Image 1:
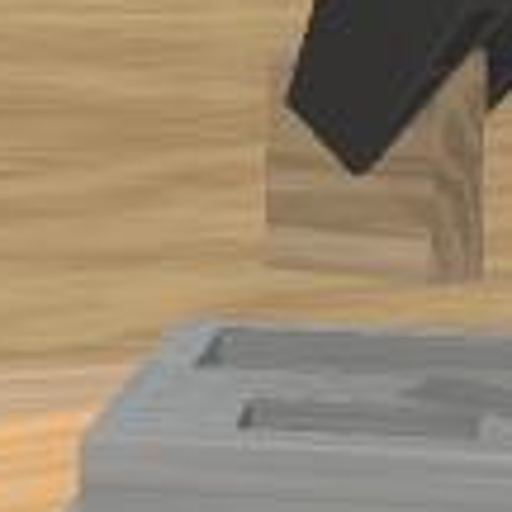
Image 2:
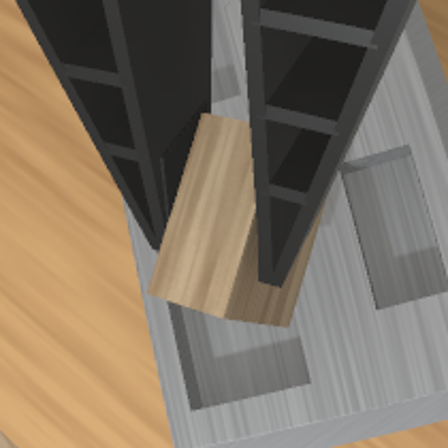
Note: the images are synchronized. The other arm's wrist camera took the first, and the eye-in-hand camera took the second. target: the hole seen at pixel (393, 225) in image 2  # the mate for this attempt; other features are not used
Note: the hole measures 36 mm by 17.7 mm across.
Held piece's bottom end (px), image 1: (371, 273)
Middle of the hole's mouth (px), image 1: (360, 418)
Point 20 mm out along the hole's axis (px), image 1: (361, 285)
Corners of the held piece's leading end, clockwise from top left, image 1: (263, 267), (318, 262), (482, 279), (429, 285)
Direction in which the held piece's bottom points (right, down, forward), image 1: [-0.03, 0.99, -0.13]
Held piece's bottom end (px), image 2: (278, 243)
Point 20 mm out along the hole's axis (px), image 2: (386, 207)
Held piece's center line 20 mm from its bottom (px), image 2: (246, 228)
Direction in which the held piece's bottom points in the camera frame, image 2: [0.38, 0.09, 0.92]
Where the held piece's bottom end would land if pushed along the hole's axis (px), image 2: (294, 255)
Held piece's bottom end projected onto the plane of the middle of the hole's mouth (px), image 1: (370, 379)
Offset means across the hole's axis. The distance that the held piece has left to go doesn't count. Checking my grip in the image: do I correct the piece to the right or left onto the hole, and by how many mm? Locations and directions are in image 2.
Right, 23.6 mm
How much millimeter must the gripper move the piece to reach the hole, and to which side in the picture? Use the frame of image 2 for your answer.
23.6 mm to the right
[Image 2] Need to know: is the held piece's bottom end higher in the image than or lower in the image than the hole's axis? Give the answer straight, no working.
Lower
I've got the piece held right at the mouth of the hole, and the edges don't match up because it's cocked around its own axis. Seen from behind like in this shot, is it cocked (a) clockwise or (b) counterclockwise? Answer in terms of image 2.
a
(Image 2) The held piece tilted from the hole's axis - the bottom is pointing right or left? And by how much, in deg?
6° right
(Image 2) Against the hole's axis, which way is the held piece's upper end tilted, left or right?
Left
